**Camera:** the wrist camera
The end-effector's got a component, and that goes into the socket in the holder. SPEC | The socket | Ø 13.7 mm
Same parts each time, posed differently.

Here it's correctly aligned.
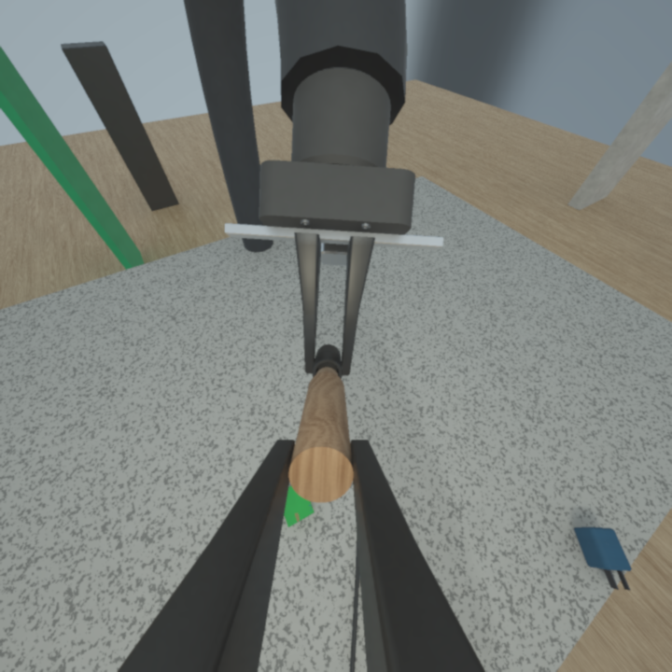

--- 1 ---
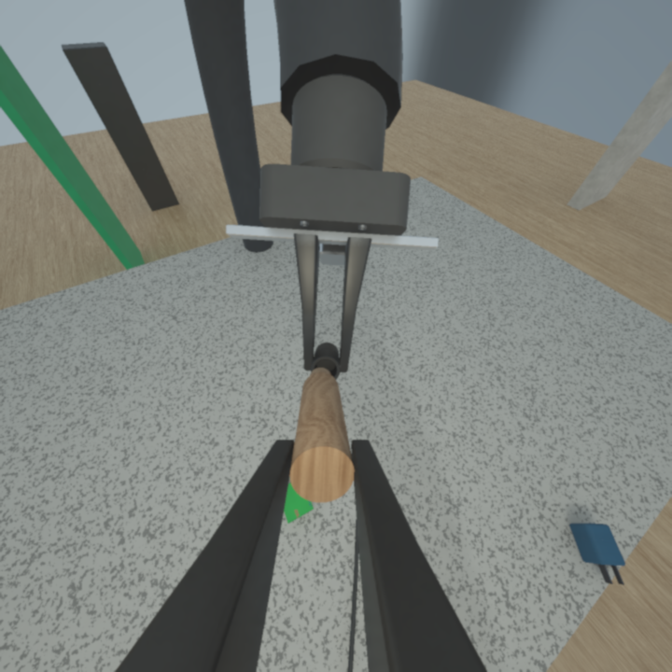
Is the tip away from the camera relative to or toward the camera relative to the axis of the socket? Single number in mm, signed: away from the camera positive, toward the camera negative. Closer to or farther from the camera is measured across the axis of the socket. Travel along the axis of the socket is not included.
1

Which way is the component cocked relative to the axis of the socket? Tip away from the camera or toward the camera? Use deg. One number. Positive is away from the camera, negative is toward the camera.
0

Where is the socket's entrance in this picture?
(325, 370)

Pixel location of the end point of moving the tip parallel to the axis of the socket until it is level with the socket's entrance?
(321, 371)

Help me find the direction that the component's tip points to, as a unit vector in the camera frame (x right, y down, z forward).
[-0.06, -0.21, 0.98]

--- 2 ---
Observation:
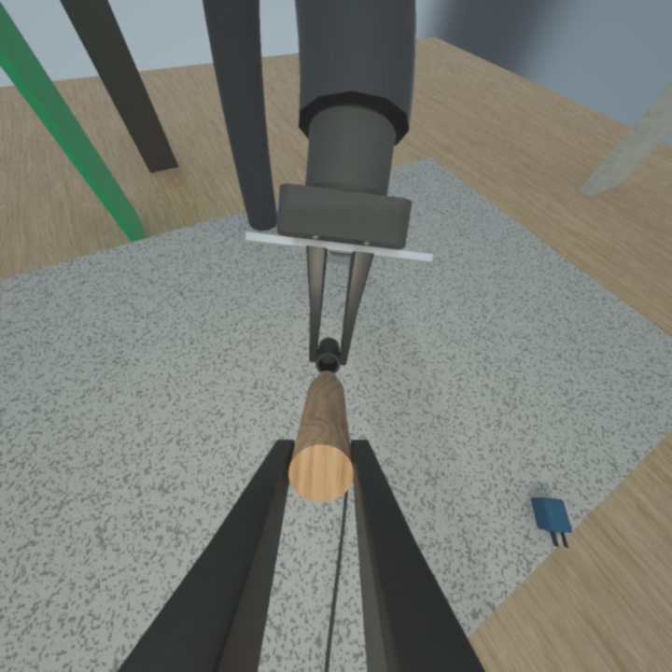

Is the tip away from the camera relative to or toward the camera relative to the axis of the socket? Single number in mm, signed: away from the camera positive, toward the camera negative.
-7

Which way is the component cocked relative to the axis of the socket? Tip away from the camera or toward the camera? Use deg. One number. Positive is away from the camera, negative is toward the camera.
7

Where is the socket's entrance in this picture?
(327, 364)

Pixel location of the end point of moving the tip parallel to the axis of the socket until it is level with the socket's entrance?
(328, 355)

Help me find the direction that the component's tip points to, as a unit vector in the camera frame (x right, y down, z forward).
[-0.01, -0.18, 0.98]

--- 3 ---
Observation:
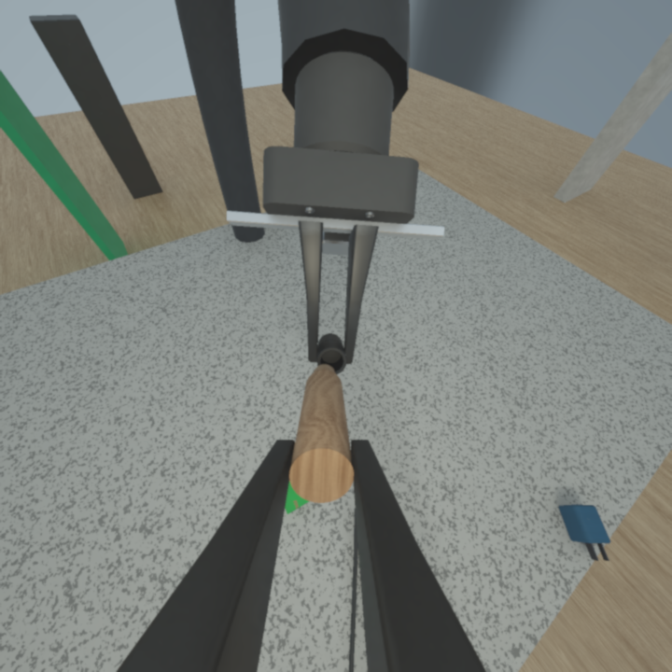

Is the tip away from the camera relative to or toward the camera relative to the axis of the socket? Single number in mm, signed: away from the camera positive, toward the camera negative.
4

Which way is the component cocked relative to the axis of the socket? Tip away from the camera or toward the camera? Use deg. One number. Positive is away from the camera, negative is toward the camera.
0

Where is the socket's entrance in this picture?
(331, 361)

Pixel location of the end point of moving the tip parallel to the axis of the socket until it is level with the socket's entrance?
(324, 368)

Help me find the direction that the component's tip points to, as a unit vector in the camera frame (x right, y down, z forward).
[-0.03, -0.24, 0.97]
